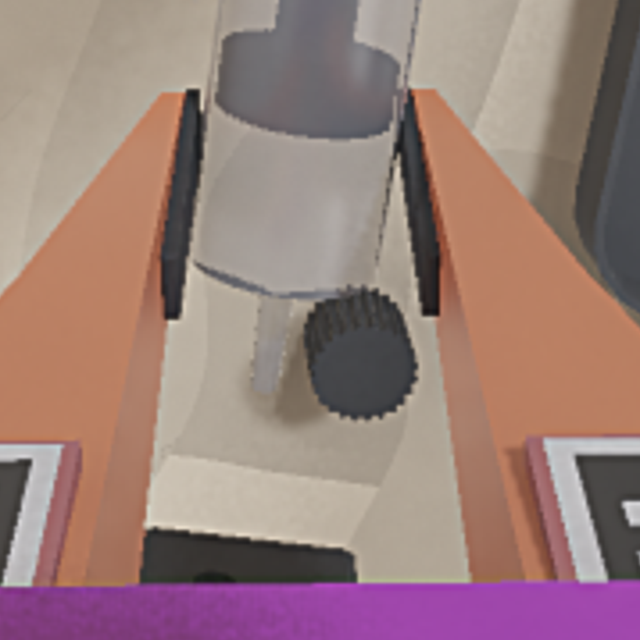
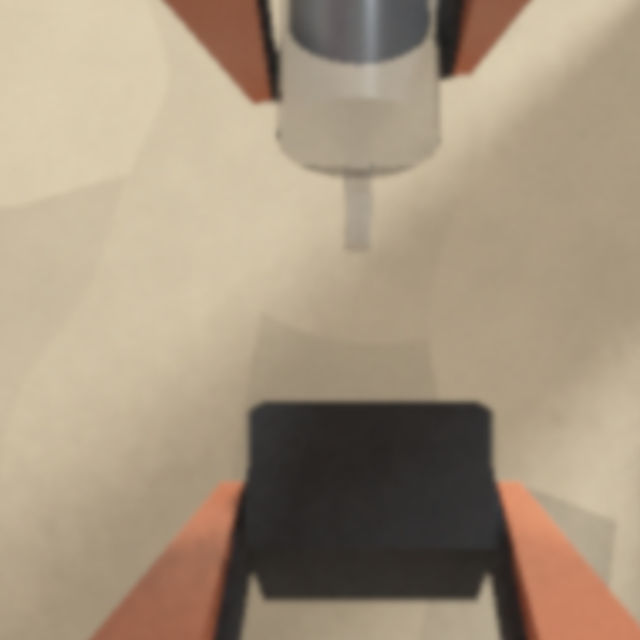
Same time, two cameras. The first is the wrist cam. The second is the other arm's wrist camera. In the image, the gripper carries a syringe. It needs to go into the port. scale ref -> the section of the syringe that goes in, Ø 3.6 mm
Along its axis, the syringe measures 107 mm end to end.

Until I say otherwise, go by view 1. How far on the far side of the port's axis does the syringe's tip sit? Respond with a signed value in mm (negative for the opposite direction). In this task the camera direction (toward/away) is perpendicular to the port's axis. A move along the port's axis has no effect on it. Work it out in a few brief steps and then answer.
View 1: tip at (263, 385), port at (215, 584)
View 2: tip at (358, 247), port at (338, 440)
Let g be the gap along the axis, d the offset away from view 1's camera, and s the offset to the right in view 1
s ≈ 2.2 mm
In view 1 it looks 19.9 mm out along the axis: 0.83 g + 0.55 d = 19.9
In view 2 it looks 22.6 mm out along the axis: 0.95 g - 0.3 d + 0.02 s = 22.6
Solving: g = 23.8 mm, d = 0.2 mm
Final answer: 0.2
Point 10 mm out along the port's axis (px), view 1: (226, 501)
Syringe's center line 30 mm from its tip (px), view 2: (358, 27)
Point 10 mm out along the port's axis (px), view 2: (338, 356)
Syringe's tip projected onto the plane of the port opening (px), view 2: (357, 440)
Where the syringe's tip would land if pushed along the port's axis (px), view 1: (235, 586)
